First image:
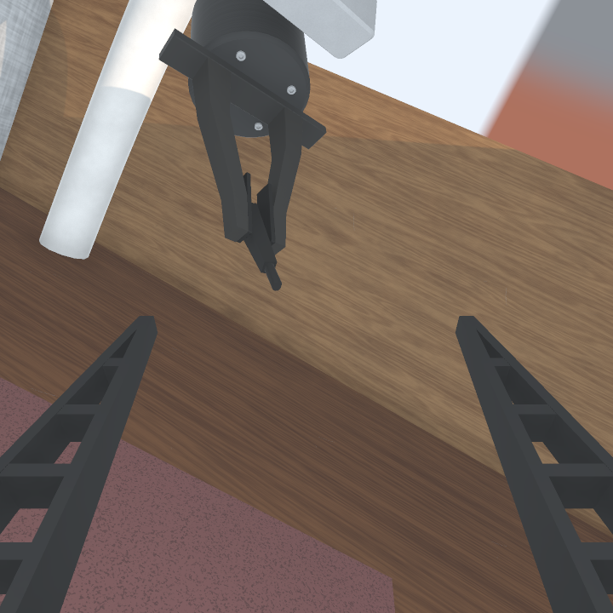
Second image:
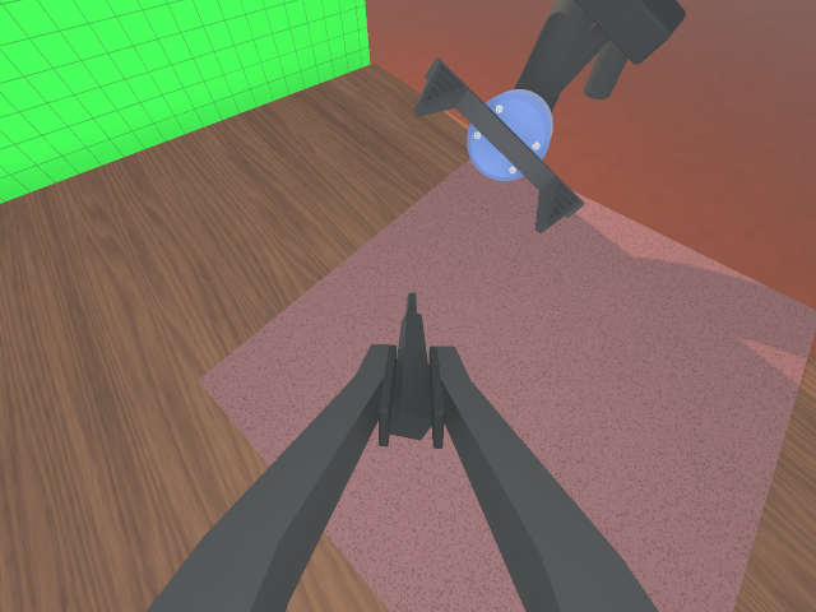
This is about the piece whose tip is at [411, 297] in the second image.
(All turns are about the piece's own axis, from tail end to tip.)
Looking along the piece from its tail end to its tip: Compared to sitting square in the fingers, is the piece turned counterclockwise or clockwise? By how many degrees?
clockwise, 19°
